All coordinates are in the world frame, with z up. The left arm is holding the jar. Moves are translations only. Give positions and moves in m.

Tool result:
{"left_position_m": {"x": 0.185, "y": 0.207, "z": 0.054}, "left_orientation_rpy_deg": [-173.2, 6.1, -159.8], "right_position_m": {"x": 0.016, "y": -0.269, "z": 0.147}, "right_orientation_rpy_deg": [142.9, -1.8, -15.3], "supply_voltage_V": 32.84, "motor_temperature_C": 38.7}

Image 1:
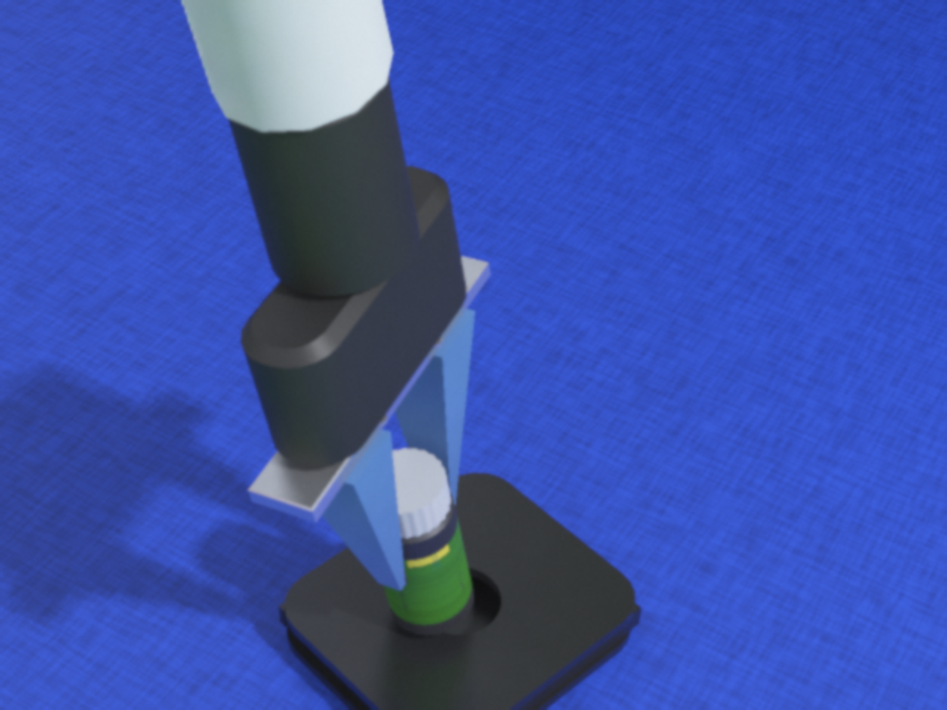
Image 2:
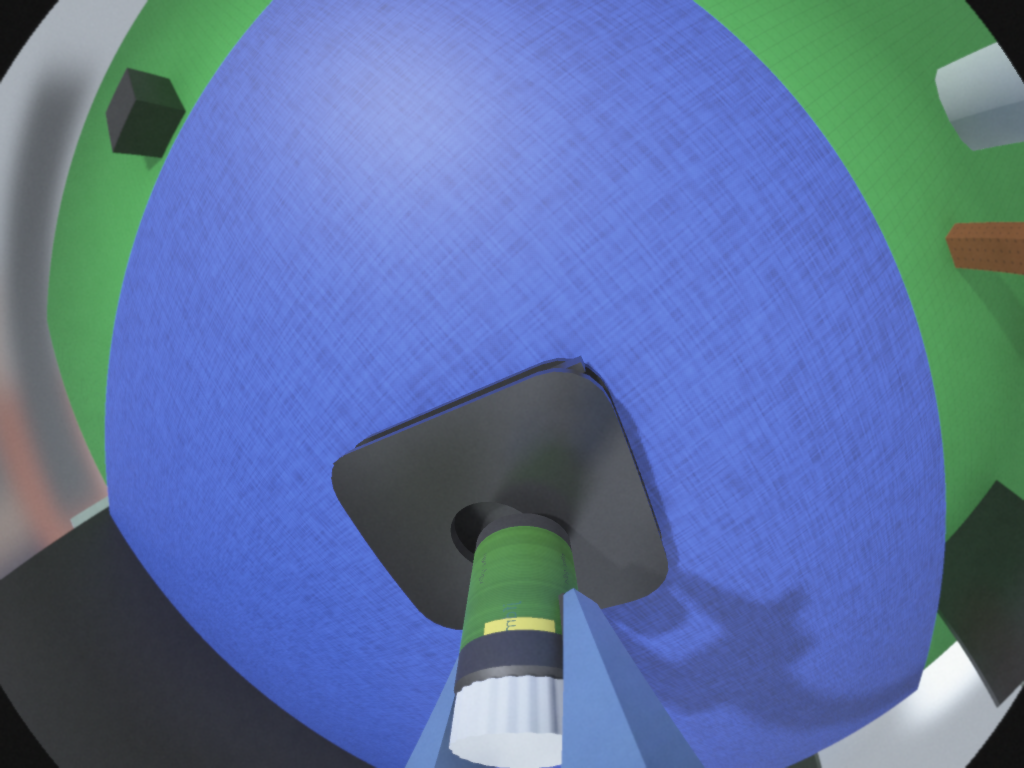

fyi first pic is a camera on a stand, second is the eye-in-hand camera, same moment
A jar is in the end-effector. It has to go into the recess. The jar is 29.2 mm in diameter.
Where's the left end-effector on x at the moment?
0.185 m
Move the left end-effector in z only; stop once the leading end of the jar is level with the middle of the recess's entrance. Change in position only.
{"x": 0.000, "y": 0.000, "z": -0.004}
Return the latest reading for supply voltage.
32.84 V
